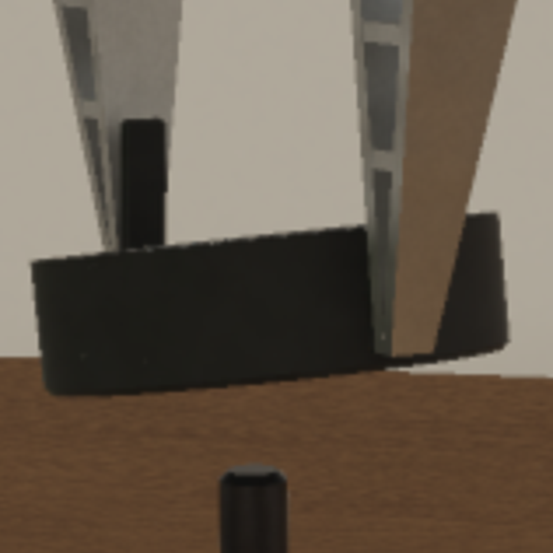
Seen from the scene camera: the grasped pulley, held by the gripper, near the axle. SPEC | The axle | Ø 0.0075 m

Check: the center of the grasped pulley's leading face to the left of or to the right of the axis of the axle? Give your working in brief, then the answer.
Lower end at (276, 371), axle at (252, 469)
Gap along the axis ≈ 10.2 mm
Pushed straight on, it lands at (278, 464)
Its miss has a component of 25.3 px to the right
Scale that way ≈ 9.31 px/mm
Offset = 25.3 / 9.31 = 2.7 mm
So: right
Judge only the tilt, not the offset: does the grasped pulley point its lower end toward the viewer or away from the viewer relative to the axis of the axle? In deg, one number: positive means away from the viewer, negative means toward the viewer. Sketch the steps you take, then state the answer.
If it were straight, the grasped pulley would be seen about 80° from end-on
It's seen about 87° from end-on
Its back end leans 87 - 80 = 7° away from the viewer, so its lower end points toward the viewer
So: -7
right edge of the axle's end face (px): (277, 469)
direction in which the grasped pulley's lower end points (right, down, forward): [0.11, 0.98, 0.14]
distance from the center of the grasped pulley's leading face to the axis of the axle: 3.5 mm
